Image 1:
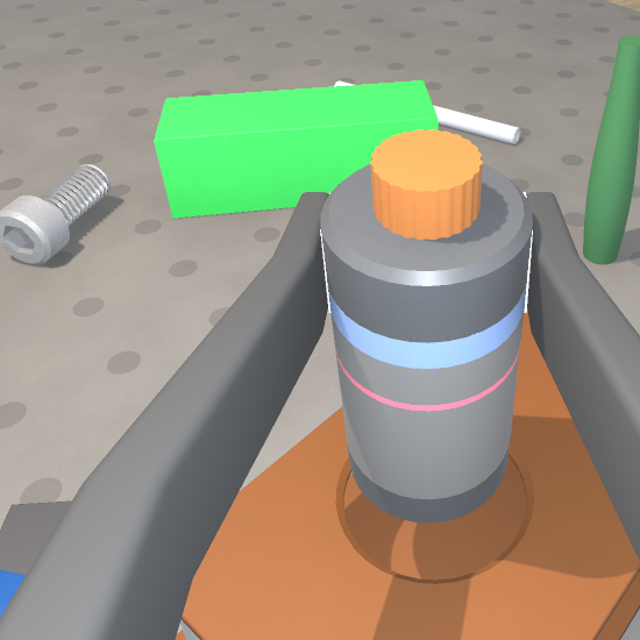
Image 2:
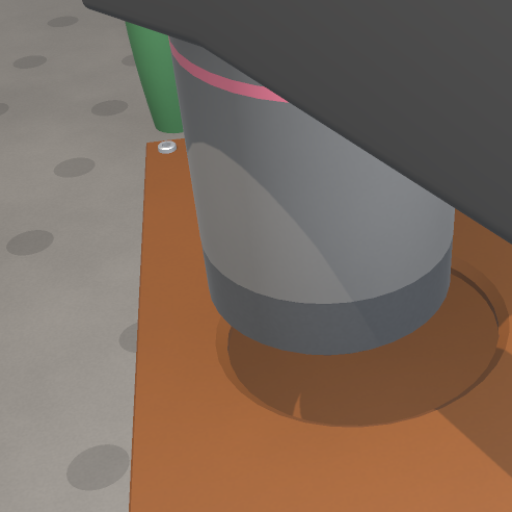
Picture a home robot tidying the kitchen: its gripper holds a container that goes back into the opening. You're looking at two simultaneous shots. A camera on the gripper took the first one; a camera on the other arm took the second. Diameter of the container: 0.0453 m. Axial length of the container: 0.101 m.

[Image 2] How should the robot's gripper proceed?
Tilt the container's top 3 degrees left and 3 degrees to the far side, pivoting on its bottom. Shift the container 5 mm right and 3 mm to the near side. Then slide it straight in.
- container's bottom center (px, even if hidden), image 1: x=428, y=453
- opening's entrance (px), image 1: x=435, y=489
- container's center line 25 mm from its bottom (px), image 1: x=428, y=398
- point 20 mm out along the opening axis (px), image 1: x=434, y=443
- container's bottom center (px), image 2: x=331, y=280
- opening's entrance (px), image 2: x=363, y=321
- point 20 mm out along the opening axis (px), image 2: x=356, y=235
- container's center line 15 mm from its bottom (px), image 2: x=328, y=215
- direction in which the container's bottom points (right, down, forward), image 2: [-0.04, 0.76, 0.65]
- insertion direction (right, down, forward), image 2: [0.02, 0.78, 0.62]
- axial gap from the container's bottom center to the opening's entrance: 8 mm
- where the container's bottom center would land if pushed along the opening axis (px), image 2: x=334, y=314
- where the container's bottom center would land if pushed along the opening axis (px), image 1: x=429, y=471
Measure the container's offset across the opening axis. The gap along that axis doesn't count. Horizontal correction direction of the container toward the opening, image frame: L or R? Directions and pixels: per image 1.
R
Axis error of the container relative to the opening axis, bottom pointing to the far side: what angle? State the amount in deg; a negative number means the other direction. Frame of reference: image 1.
4
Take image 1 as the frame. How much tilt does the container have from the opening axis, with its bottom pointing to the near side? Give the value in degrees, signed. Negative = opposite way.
-4
